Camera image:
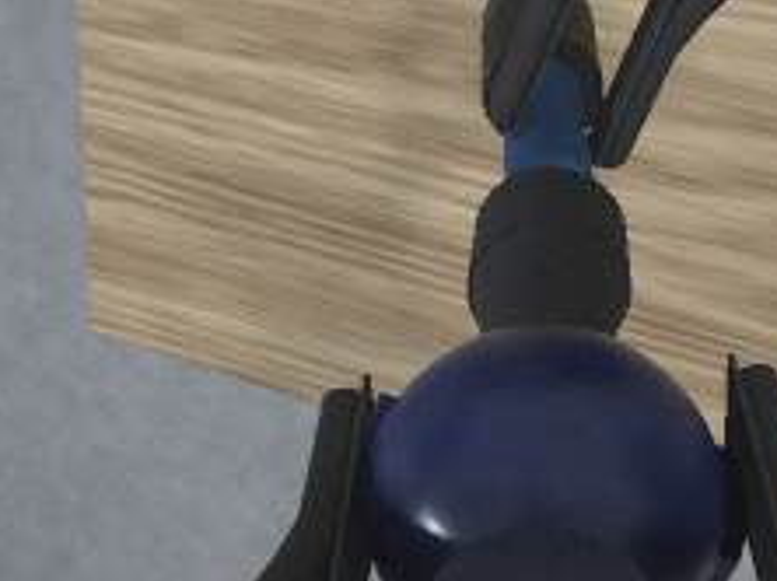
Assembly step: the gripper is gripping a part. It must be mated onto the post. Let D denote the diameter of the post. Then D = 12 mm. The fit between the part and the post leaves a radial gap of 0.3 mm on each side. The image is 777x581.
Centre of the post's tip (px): [550, 195]
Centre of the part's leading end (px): [550, 234]
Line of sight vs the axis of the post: 27.2 deg
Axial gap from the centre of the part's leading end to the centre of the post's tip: 14 mm
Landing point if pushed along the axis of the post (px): [546, 183]
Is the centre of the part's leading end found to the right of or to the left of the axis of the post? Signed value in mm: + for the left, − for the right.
0
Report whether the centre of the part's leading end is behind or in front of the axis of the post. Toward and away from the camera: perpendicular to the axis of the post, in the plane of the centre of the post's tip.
In front
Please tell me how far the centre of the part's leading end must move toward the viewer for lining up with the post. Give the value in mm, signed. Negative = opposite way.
-2
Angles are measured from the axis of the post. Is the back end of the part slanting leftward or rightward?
It slants leftward.
